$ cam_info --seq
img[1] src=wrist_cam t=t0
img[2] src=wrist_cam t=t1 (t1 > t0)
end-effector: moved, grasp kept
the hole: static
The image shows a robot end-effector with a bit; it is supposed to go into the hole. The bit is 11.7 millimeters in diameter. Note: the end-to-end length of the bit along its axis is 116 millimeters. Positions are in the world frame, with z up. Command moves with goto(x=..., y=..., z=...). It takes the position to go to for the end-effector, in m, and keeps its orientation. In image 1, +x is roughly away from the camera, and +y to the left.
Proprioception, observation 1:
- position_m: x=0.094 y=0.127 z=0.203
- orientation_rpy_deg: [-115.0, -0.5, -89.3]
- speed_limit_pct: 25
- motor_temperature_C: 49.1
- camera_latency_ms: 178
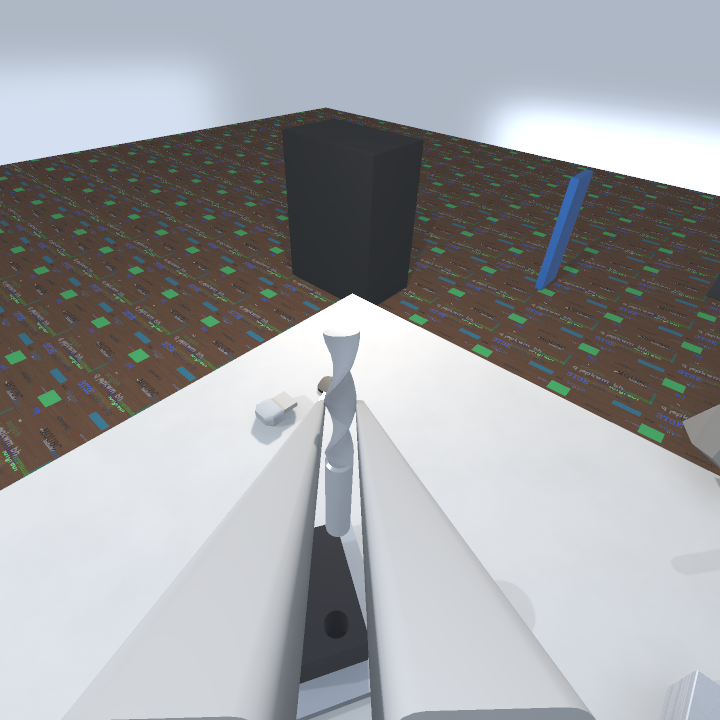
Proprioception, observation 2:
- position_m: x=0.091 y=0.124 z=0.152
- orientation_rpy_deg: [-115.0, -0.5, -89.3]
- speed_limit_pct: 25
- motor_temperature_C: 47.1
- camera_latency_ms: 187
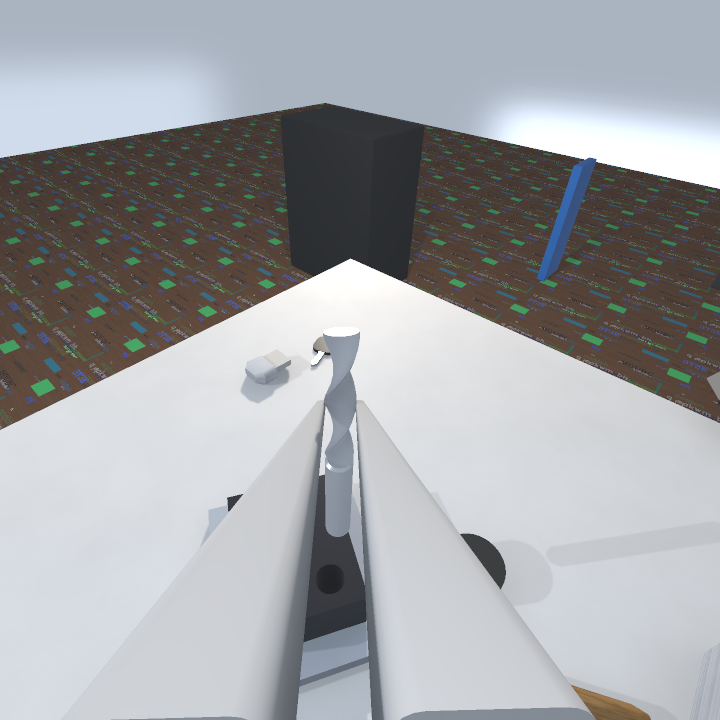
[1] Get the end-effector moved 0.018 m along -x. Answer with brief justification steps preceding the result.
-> Now at x=0.091 y=0.124 z=0.152
Move by x=-0.018 y=0.000 z=0.000
x: 0.091 - 0.018 = 0.073
y: 0.124 + 0.000 = 0.124
z: 0.152 + 0.000 = 0.152
=> goto(x=0.073, y=0.124, z=0.152)
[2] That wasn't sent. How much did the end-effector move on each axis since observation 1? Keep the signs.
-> x=-0.003 y=-0.003 z=-0.051
